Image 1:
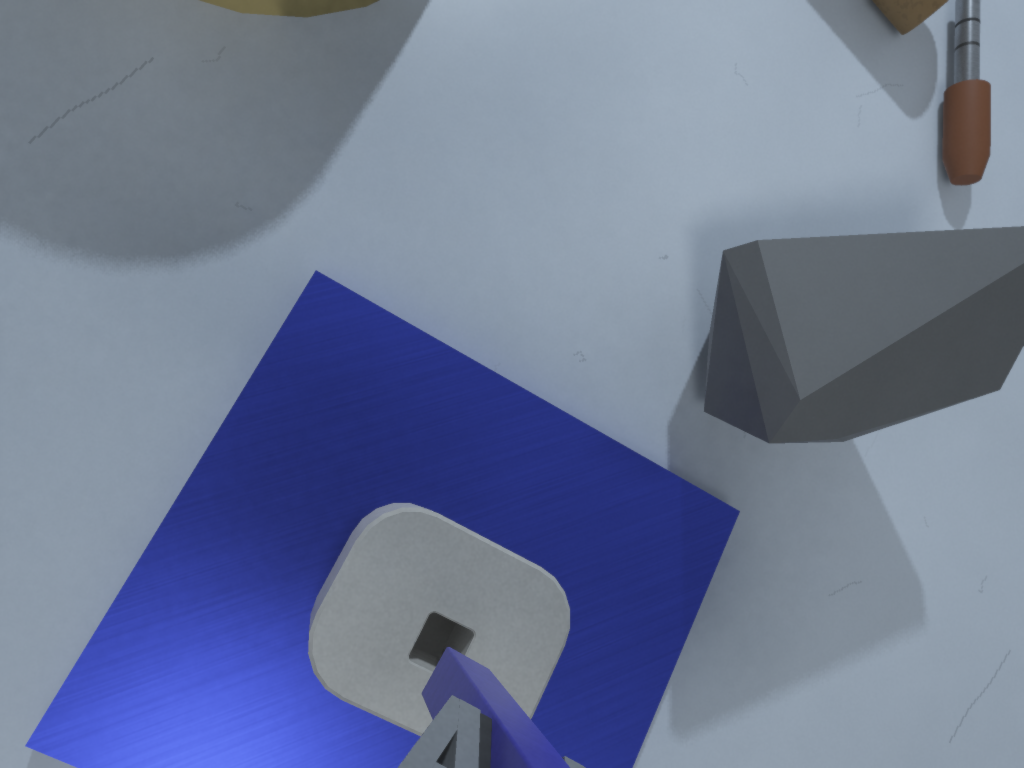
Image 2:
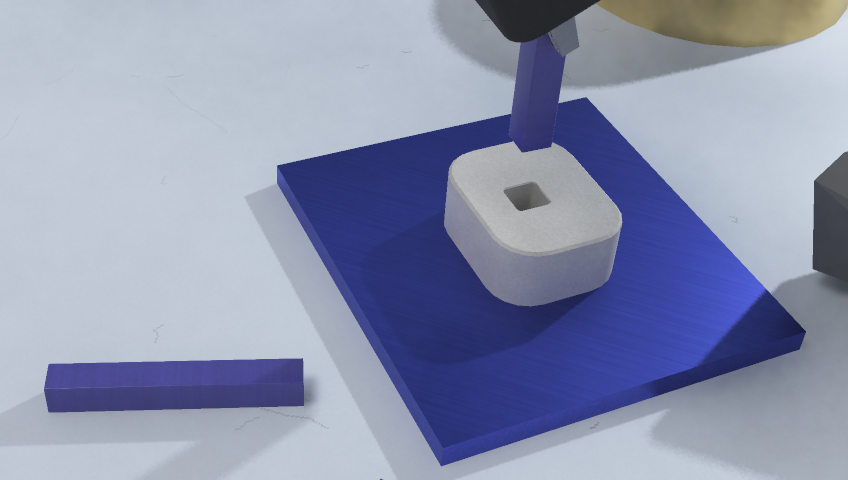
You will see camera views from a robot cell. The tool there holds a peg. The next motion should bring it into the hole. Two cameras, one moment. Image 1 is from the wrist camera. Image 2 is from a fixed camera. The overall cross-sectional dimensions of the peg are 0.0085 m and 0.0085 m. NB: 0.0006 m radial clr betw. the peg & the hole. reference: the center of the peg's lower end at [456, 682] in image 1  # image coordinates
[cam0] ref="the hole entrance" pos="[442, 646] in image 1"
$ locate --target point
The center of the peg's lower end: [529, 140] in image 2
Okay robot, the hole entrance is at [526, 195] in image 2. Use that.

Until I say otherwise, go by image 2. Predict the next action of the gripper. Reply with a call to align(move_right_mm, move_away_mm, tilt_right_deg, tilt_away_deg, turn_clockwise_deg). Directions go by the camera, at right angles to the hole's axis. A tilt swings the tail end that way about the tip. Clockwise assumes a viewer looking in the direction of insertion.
align(1.2, 0.8, 0, 0, -3)
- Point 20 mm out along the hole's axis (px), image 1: [461, 676]
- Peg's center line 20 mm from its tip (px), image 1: [482, 724]
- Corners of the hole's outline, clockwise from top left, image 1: [431, 610], [476, 632], [452, 681], [407, 659]
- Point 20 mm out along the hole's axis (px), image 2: [535, 135]
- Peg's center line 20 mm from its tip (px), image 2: [539, 74]
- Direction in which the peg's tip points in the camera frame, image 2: [-0.06, 0.76, 0.65]
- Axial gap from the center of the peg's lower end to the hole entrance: 19 mm
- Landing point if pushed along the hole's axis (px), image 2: [521, 197]
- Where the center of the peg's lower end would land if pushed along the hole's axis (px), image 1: [438, 653]
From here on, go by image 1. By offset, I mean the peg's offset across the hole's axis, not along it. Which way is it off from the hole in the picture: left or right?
Left
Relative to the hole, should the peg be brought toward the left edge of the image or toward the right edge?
It should be brought toward the right edge.
